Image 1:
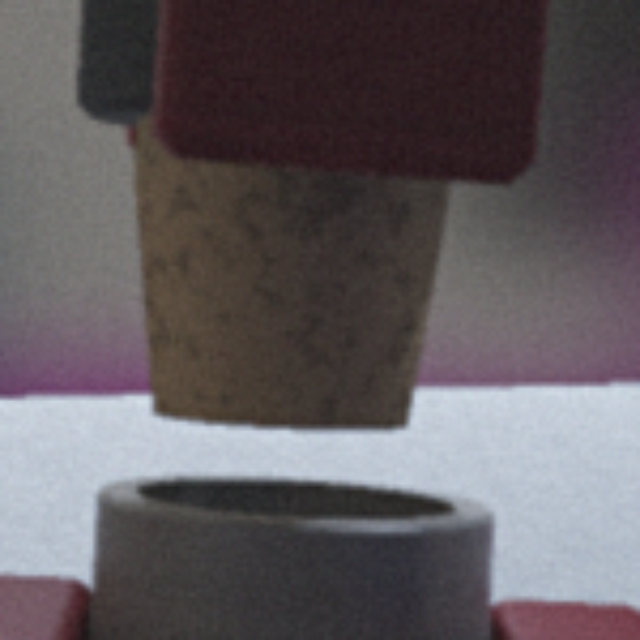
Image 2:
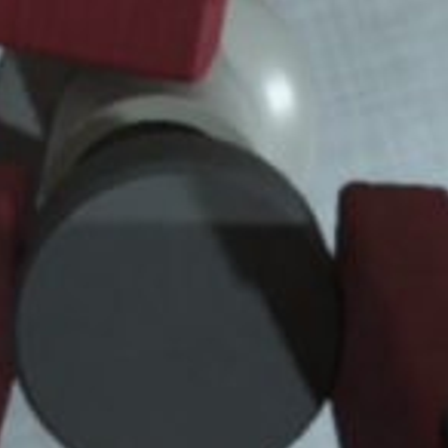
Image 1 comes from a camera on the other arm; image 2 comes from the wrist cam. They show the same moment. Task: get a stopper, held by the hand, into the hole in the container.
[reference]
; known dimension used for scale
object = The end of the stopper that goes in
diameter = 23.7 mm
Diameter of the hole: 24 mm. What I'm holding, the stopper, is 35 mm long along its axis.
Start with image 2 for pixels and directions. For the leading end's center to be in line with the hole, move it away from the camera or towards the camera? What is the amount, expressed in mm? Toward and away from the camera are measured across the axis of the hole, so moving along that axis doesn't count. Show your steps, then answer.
Image 2: leading end at (168, 218), hole at (156, 213)
Image 1: leading end at (280, 419), hole at (295, 497)
Let g be the gap along the axis, d the offset away from image 2's camera, and s the offset to the right in image 2
s ≈ 1.4 mm
In image 2 it looks 0.7 mm out along the axis: 0.31 g + 0.95 d - 0.01 s = 0.7
In image 1 it looks 5.8 mm out along the axis: 0.99 g + 0.03 d + 0.11 s = 5.8
Solving: g = 5.7 mm, d = -1.1 mm
So: 1.1 mm away
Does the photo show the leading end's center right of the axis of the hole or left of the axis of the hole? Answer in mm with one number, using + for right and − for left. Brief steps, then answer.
Leading end at (168, 218), hole at (156, 213)
Gap along the axis ≈ 5.7 mm
Pushed straight in, it lands at (167, 203)
Its miss has a component of 11.5 px right
Scale that way ≈ 8.04 px/mm
Offset = 11.5 / 8.04 = 1.4 mm
So: 1.4
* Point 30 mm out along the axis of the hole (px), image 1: (315, 94)
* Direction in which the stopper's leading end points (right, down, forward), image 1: [-0.05, 1.00, -0.02]
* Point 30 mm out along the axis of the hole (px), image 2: (161, 304)
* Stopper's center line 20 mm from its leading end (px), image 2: (173, 277)
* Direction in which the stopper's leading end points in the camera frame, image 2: [-0.02, -0.10, 0.99]
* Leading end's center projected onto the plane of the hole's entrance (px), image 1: (276, 494)
